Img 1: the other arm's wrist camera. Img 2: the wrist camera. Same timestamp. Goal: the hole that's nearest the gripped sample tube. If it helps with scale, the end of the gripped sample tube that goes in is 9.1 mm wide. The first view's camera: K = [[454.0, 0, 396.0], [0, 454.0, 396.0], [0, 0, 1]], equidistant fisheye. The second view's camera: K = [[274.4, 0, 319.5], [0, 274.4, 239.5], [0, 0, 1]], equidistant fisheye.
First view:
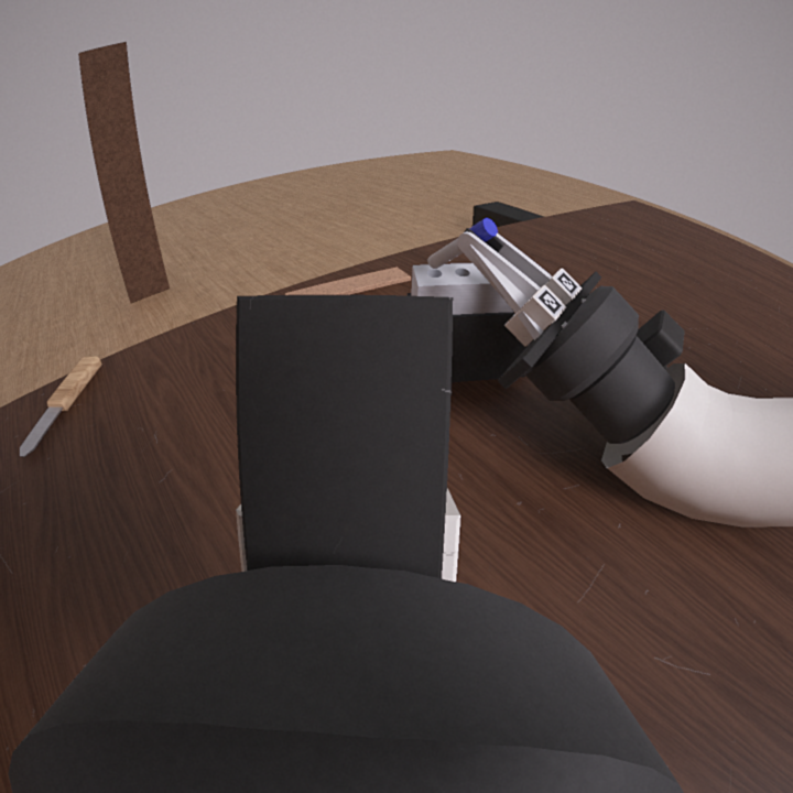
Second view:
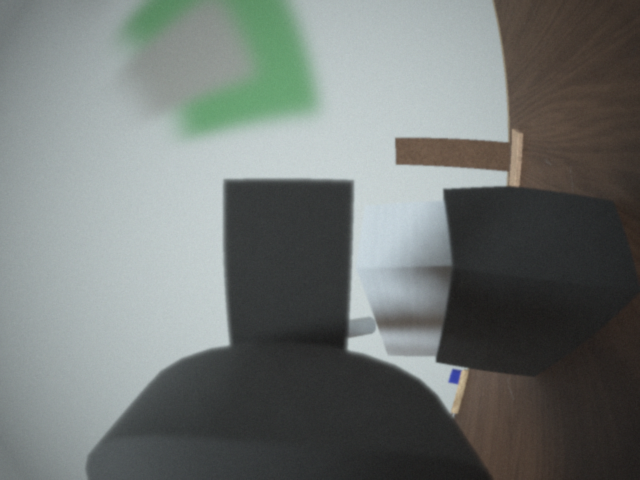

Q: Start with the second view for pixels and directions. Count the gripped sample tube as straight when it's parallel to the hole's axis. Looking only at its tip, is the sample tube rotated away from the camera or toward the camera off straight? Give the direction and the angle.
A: Away from the camera, 41°

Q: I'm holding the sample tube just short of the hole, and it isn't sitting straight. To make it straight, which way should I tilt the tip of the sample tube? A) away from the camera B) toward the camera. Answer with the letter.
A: B

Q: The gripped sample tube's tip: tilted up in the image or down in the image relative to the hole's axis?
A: up

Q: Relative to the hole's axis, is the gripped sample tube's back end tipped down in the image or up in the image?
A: down

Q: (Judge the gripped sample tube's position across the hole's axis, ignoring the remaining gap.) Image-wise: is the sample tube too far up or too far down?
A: Too far down

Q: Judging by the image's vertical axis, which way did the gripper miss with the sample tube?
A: Down

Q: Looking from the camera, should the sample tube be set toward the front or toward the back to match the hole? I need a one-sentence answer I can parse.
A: It should be set toward the front.
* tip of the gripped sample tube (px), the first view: [432, 263]
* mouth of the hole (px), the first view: [434, 273]
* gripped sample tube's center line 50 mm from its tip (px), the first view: [489, 227]
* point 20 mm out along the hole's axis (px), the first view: [436, 247]
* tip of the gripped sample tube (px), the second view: [371, 324]
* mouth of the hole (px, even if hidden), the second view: [388, 323]
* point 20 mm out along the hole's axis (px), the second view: [349, 321]
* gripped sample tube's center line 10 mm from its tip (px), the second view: [354, 327]
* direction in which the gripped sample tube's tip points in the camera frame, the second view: [0.94, -0.02, 0.35]
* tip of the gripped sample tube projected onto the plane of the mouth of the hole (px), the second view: [388, 325]
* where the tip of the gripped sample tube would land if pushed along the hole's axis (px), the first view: [431, 273]

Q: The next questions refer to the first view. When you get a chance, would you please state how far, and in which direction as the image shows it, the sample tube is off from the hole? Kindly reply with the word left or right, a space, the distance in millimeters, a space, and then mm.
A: left 2 mm

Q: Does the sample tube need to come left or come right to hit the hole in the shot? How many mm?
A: Right, 2 mm
